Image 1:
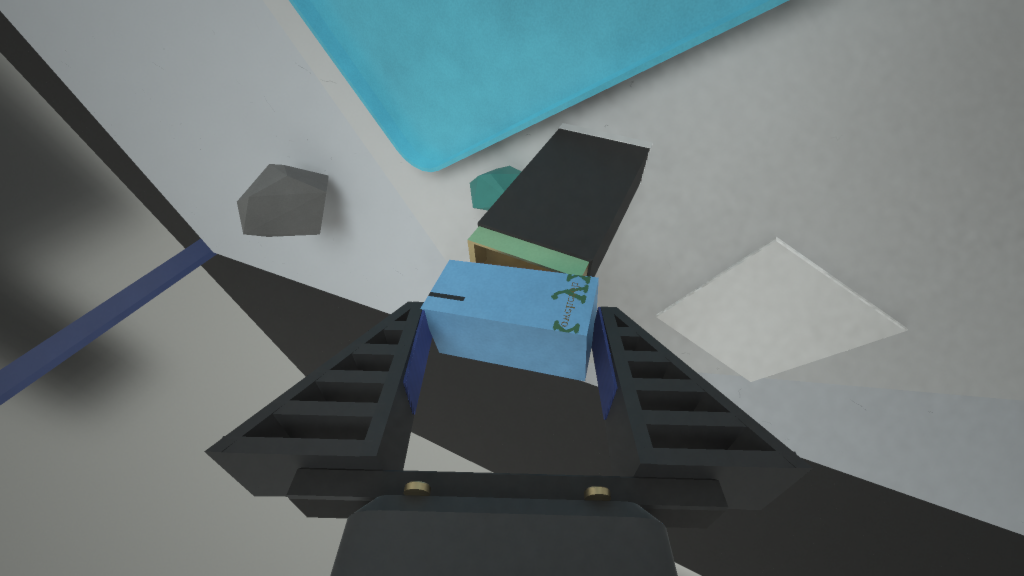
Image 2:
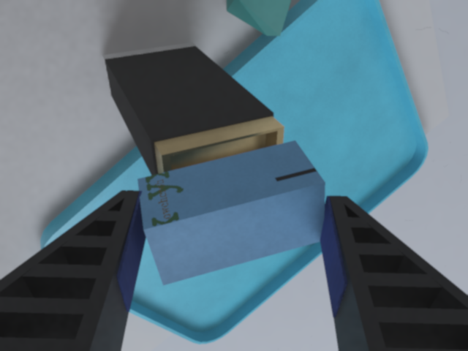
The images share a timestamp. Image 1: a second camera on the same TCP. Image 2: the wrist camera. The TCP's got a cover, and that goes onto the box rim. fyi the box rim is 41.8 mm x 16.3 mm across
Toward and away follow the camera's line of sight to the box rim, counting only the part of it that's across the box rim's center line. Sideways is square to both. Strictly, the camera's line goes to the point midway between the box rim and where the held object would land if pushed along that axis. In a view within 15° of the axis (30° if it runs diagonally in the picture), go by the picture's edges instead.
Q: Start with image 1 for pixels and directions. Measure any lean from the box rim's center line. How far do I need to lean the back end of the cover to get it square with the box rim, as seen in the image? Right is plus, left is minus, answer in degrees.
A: -9°
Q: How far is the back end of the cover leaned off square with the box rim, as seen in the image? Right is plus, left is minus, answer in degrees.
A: 9°
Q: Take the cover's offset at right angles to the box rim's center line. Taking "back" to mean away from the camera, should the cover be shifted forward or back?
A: back
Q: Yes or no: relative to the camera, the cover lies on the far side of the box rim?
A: No
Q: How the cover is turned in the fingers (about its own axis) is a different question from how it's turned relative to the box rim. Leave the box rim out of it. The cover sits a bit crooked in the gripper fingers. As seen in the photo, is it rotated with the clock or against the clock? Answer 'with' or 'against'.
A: against
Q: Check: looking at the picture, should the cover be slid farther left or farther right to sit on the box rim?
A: Farther left
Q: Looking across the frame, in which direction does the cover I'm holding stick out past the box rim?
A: To the right.
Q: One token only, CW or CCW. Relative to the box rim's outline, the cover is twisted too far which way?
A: CCW
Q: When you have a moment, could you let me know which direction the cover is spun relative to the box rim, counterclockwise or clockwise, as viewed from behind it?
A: Counterclockwise
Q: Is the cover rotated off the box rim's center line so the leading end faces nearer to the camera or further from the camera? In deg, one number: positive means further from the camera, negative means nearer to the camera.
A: +5
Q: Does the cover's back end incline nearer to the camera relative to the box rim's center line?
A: Yes
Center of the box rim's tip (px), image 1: (521, 274)
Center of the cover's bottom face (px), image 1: (523, 292)
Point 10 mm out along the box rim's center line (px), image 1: (508, 294)
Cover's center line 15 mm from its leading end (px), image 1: (510, 327)
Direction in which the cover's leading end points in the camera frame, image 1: [0.29, -0.71, 0.65]
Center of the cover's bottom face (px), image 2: (223, 187)
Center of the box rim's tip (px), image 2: (226, 161)
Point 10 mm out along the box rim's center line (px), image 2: (239, 178)
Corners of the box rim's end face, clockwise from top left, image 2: (161, 155), (284, 126), (281, 167), (166, 198)
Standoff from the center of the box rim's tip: 9 mm
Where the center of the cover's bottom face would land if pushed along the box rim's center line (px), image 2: (212, 172)
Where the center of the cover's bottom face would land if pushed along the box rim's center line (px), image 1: (534, 274)
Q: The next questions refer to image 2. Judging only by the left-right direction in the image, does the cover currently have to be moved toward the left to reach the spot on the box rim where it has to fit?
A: No
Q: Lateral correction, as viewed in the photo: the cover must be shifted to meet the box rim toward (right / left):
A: Right
